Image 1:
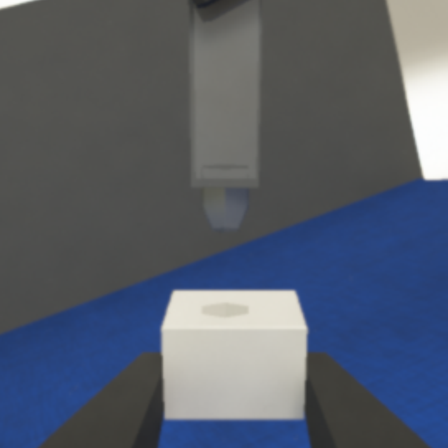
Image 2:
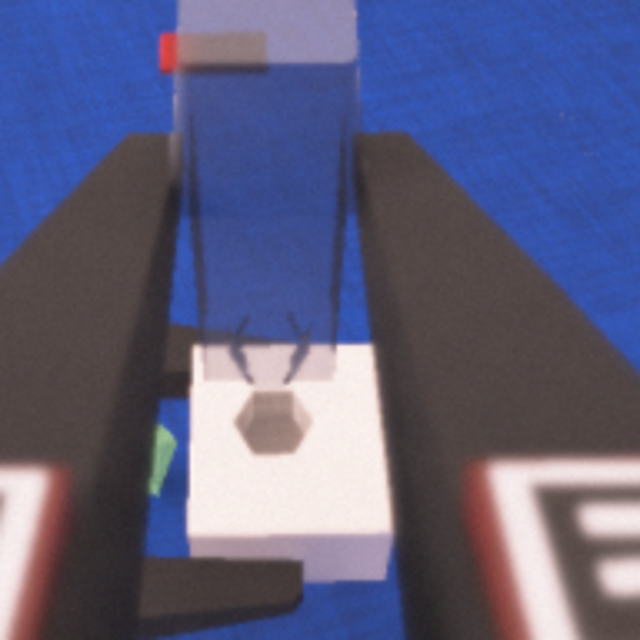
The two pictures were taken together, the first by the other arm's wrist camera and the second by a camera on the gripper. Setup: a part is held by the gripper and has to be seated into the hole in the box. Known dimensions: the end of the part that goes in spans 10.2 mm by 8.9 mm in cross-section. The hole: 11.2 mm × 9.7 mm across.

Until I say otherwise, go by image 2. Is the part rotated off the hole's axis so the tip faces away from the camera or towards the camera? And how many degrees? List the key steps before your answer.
Tip at (268, 368)
50 mm back along its center line: (267, 144)
If it were straight, that would be at (267, 141)
The difference has a component of 3.0 px towards the camera
At about 8.17 px/mm, that's 3.0 / 8.17 = 0.4 mm
Its back end leans asin(0.4 / 50) = 0° that way
So: 0°
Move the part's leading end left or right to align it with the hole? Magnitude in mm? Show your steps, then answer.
Tip at (268, 368), hole at (273, 421)
Gap along the axis ≈ 16.5 mm
Pushed straight in, it lands at (269, 422)
Its miss has a component of 4.2 px left
Scale that way ≈ 7.3 px/mm
Offset = 4.2 / 7.3 = 0.6 mm
So: right, 0.6 mm
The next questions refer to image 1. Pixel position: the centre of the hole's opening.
(225, 309)
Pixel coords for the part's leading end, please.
(225, 229)
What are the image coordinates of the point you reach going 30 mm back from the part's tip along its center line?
(225, 65)
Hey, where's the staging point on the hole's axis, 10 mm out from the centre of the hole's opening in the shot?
(224, 261)
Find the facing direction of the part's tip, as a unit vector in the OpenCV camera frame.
[-0.01, 0.95, 0.32]
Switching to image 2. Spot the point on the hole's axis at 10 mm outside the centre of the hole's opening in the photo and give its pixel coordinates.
(273, 389)
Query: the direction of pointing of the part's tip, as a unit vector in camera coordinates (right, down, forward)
[-0.03, 0.58, 0.81]
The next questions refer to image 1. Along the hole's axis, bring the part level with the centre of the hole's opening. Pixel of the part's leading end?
(225, 310)
